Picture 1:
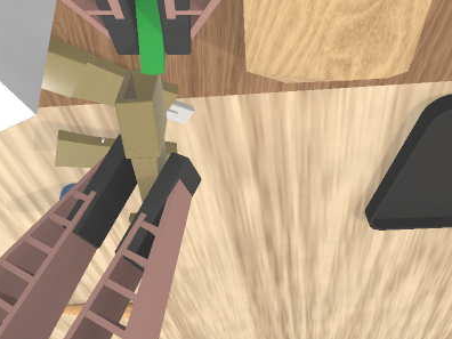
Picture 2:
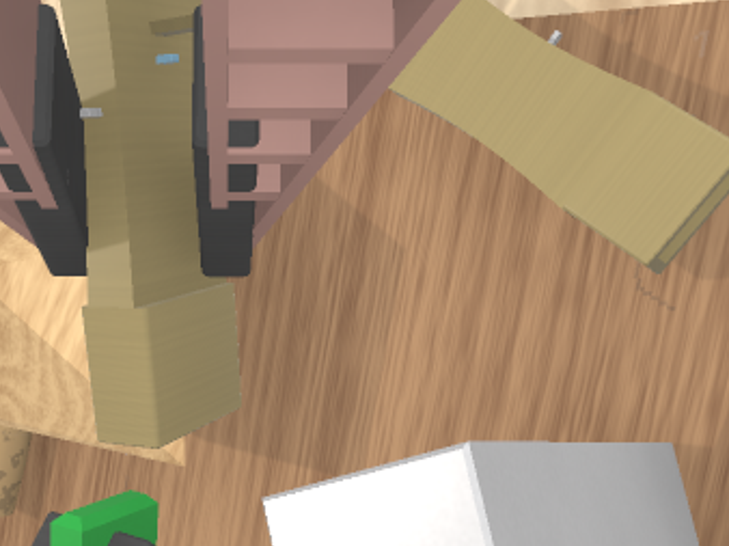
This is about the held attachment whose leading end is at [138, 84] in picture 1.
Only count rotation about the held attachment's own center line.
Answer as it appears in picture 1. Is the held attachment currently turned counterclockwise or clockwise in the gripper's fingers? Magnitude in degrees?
31 degrees counterclockwise
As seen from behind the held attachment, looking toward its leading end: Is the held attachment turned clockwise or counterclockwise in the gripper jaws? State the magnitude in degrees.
31 degrees clockwise
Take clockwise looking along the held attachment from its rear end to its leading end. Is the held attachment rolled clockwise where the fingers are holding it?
yes
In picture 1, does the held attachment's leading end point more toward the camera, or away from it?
toward
